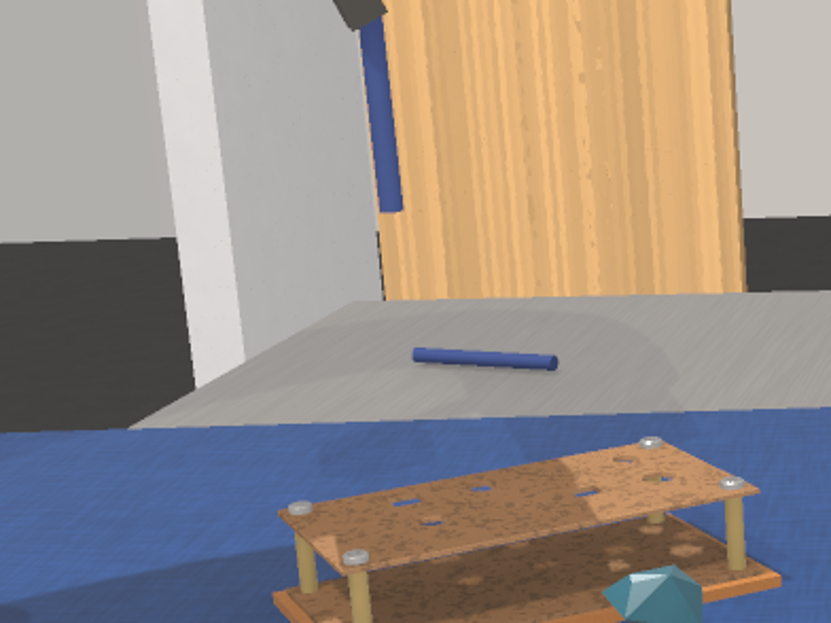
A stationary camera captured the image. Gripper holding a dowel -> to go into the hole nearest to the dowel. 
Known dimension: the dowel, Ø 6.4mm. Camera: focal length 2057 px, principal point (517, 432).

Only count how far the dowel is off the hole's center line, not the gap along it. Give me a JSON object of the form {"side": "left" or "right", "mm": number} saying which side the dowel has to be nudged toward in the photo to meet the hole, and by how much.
{"side": "right", "mm": 3}
